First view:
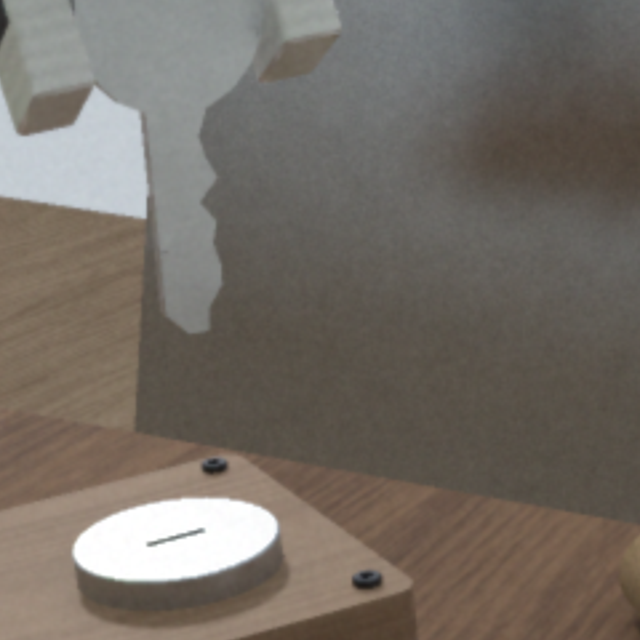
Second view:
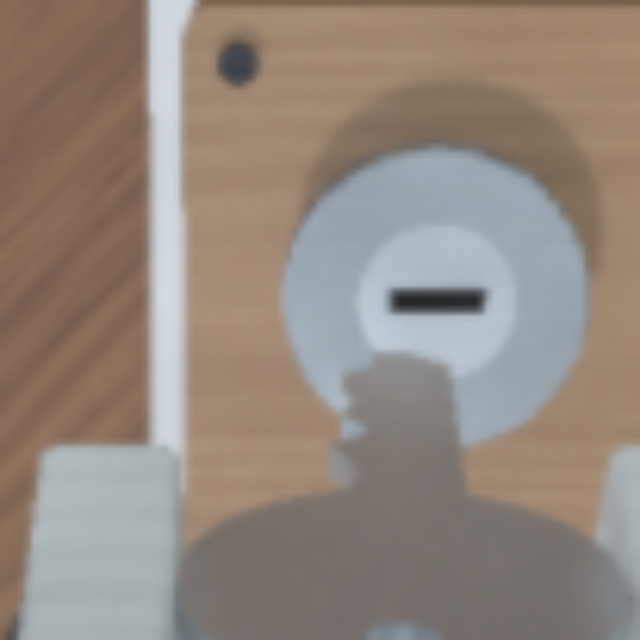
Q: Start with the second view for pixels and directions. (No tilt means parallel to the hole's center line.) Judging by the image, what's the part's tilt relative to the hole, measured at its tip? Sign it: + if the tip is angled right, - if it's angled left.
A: 2.2°

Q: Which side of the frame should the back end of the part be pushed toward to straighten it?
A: Right

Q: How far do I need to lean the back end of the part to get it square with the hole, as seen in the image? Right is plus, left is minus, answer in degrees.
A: 2.2°

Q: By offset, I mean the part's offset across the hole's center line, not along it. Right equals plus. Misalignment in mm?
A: -5.0 mm

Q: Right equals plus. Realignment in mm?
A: 5.0 mm

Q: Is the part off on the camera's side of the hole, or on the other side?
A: the camera's side
